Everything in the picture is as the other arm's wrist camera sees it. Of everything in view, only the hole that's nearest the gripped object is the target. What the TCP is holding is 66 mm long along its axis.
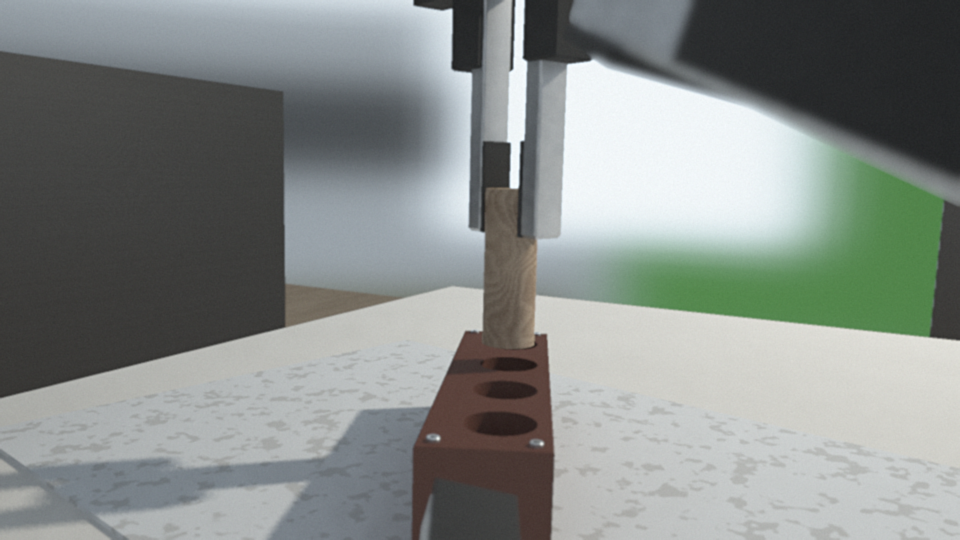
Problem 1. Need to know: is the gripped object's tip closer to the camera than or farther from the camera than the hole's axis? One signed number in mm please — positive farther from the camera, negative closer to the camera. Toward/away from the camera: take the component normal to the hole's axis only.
-0.6
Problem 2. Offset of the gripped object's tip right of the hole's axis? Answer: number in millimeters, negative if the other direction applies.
-0.6
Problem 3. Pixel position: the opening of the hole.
(508, 364)
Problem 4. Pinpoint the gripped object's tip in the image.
(508, 342)
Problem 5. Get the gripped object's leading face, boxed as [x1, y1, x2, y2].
[482, 337, 533, 348]
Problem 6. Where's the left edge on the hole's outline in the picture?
(480, 363)
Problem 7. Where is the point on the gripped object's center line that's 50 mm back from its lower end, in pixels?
(511, 227)
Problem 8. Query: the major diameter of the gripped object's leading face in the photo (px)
52 px
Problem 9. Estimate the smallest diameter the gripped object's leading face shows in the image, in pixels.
12 px
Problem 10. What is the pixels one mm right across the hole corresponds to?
2.3
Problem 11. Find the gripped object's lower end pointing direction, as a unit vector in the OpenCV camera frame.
[-0.02, 0.99, 0.13]
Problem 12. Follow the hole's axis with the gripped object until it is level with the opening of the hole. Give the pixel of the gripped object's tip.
(507, 364)
